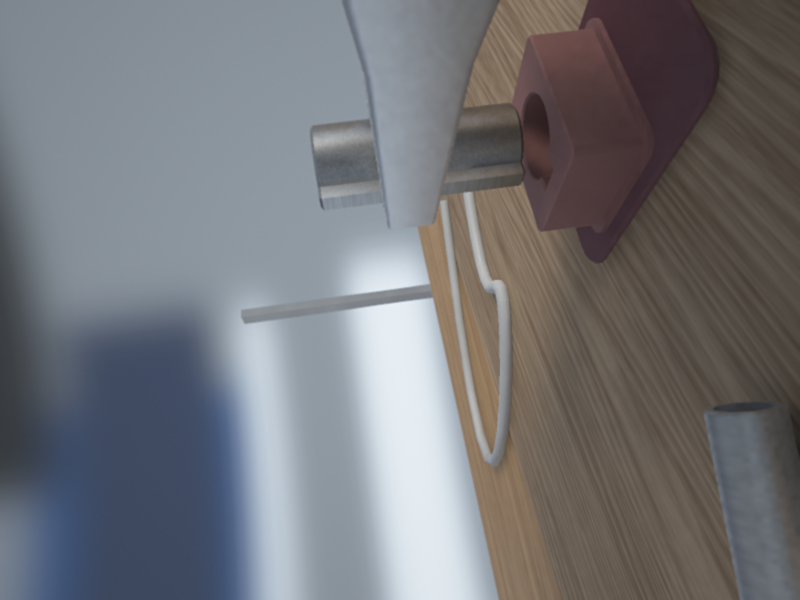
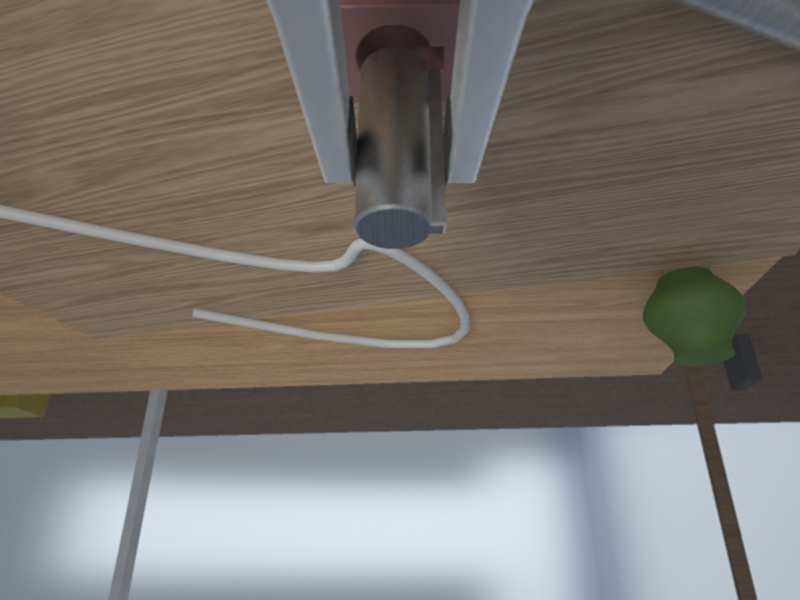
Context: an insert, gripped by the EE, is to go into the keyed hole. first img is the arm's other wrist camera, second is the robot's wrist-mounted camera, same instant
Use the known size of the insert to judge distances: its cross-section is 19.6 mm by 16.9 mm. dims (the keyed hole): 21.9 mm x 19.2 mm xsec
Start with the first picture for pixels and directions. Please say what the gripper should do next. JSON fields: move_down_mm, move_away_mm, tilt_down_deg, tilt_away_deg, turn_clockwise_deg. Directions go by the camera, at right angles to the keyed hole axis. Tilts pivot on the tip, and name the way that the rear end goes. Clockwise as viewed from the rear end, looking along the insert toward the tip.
{"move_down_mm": 0.0, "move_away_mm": 0.0, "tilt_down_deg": 0, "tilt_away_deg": 0, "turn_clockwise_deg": 0}
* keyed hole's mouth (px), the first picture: [534, 137]
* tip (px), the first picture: [512, 140]
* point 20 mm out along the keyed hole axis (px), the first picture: [448, 148]
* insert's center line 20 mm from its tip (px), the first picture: [427, 151]
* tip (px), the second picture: [394, 74]
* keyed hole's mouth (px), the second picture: [394, 59]
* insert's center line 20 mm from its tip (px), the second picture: [394, 137]
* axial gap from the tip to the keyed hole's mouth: 5.1 mm
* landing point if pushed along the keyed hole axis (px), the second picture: [394, 59]
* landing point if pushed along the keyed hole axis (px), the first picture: [534, 138]
